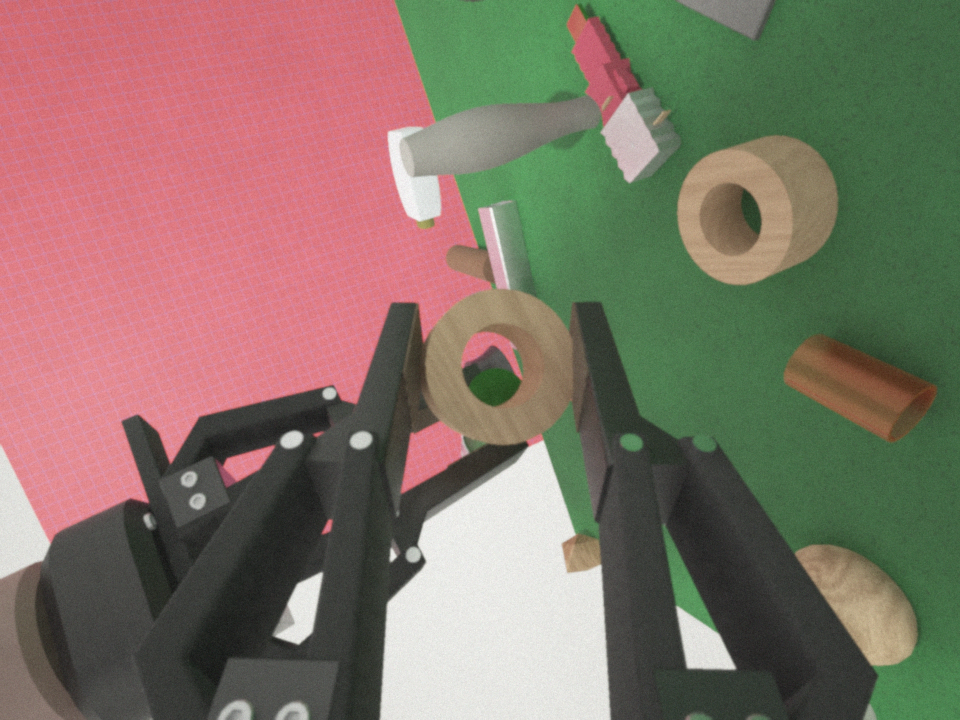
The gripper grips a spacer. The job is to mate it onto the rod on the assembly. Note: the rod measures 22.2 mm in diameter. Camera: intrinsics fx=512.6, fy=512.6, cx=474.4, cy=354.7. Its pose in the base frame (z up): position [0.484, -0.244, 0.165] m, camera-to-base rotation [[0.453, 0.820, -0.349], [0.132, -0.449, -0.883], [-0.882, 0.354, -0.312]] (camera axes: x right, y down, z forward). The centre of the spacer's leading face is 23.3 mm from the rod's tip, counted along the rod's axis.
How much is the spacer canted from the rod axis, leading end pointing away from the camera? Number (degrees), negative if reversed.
+17
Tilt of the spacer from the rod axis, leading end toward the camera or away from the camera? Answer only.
away
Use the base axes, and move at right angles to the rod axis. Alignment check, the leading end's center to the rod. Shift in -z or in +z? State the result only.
-z
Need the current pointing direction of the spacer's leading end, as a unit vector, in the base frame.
[-0.36, -0.93, -0.09]
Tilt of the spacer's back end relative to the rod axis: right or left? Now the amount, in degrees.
13° right
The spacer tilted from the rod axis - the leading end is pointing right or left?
left
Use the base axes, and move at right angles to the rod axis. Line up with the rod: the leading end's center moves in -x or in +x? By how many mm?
3.0 mm +x
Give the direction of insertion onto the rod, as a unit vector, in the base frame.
[0.00, -0.99, -0.12]
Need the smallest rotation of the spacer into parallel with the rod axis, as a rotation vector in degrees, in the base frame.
[1, -2, 21]
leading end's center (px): (487, 369)
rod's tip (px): (497, 396)
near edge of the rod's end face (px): (492, 425)
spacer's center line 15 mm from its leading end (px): (498, 366)
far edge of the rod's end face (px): (502, 368)
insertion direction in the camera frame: [-0.03, 0.41, 0.91]
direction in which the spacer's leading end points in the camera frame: [-0.21, 0.09, 0.97]
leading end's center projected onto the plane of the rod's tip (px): (483, 394)
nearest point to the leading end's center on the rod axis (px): (502, 372)
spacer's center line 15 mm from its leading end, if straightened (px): (489, 350)
